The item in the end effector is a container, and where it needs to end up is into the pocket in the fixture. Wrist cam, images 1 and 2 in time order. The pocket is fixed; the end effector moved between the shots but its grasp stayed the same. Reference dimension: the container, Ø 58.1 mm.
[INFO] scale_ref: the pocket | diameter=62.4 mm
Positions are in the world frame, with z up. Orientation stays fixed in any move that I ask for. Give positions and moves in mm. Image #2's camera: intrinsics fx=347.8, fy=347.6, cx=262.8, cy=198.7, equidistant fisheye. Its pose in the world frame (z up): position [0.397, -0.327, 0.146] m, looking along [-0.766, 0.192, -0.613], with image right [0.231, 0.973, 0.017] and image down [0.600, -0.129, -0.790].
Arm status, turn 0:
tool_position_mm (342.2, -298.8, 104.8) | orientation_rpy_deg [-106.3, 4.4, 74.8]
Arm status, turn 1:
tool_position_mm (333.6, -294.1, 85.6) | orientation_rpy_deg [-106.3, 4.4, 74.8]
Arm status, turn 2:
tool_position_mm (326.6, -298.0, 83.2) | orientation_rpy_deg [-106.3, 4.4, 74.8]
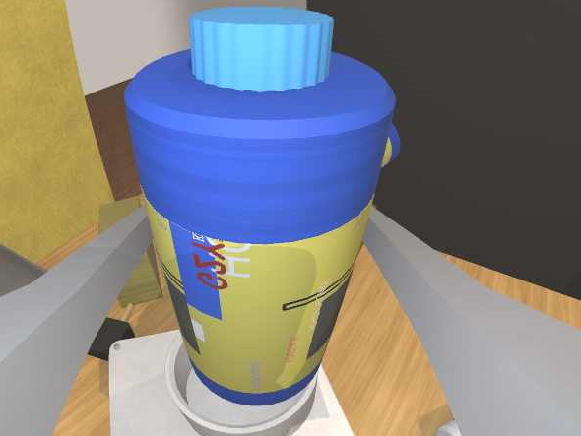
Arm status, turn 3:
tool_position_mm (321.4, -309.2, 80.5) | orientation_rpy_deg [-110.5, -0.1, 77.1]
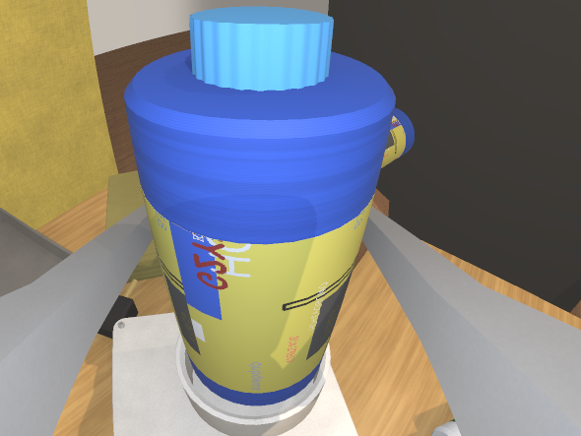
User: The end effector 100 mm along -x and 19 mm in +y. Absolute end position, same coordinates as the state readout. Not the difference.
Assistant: (221.4, -290.2, 80.5)
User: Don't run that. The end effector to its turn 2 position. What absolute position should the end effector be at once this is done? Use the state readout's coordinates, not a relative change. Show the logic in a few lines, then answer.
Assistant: Now at (321.4, -309.2, 80.5)
Move by (5.2, 11.2, 2.7)
x: 321.4 + 5.2 = 326.6
y: -309.2 + 11.2 = -298.0
z: 80.5 + 2.7 = 83.2
Answer: (326.6, -298.0, 83.2)
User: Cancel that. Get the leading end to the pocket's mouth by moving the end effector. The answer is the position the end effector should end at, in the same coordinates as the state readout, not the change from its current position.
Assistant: (320.2, -310.4, 73.7)
